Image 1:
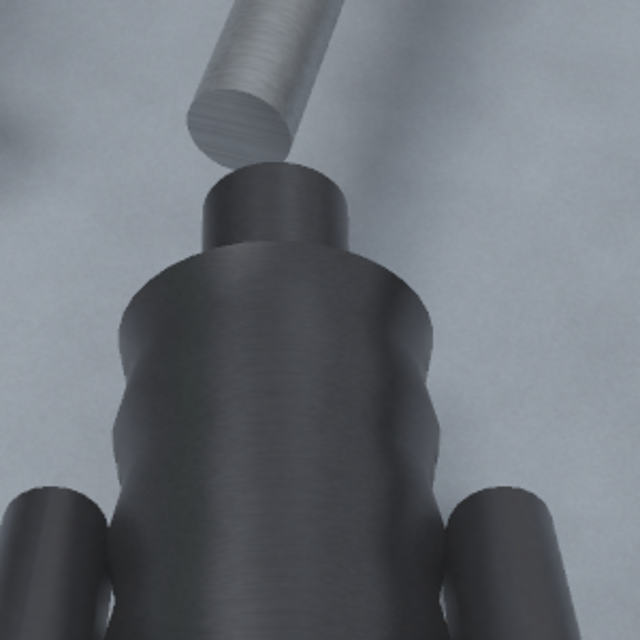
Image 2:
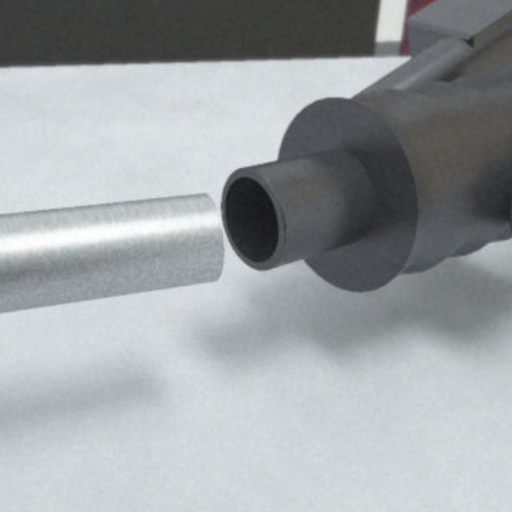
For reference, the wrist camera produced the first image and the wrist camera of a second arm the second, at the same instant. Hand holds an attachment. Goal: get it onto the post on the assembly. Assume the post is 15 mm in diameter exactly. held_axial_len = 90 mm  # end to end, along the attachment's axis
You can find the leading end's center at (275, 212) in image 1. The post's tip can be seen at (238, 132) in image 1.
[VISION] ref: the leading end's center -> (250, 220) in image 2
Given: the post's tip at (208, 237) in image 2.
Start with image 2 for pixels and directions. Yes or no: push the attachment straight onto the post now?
No. Swing the attachment's rear end 7° down in the image and 14° towards the camera, pivoting on its leading end. Move the attachment 2.1 mm down in the image and 8.2 mm towards the camera. Then slide it straight on.
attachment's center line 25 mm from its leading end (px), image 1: (275, 362)
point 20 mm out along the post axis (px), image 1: (197, 238)
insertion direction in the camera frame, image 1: [0.26, -0.83, 0.50]
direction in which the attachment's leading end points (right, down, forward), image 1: [0.00, -0.86, 0.51]
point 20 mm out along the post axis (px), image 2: (315, 224)
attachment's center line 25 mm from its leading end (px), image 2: (347, 194)
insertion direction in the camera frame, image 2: [-0.94, 0.12, -0.33]
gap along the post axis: 11.1 mm
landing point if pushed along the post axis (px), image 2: (193, 227)
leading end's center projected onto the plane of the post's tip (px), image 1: (296, 154)
